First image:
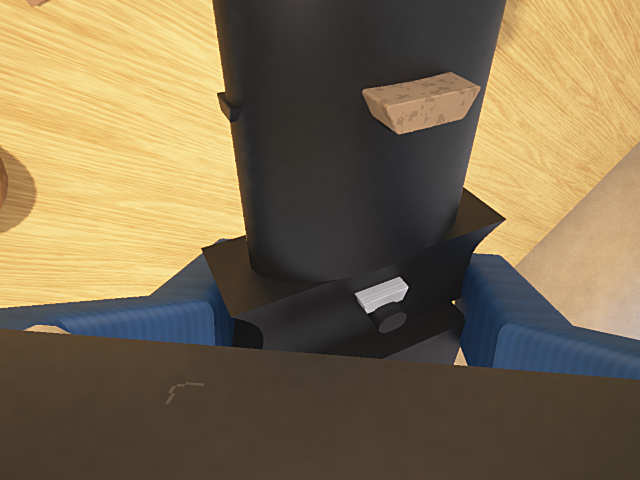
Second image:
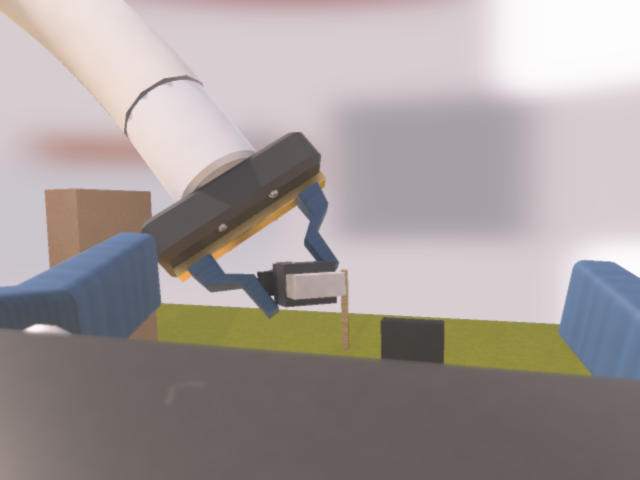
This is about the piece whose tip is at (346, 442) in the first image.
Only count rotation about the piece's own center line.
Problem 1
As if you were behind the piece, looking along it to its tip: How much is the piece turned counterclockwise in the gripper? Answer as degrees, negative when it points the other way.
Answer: +32
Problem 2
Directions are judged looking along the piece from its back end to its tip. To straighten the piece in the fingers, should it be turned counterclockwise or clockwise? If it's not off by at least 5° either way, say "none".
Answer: clockwise
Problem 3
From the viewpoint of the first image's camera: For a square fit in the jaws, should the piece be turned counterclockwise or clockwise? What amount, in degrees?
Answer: clockwise, 32°
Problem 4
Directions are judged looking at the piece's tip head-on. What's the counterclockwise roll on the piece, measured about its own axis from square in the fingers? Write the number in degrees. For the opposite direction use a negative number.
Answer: -32
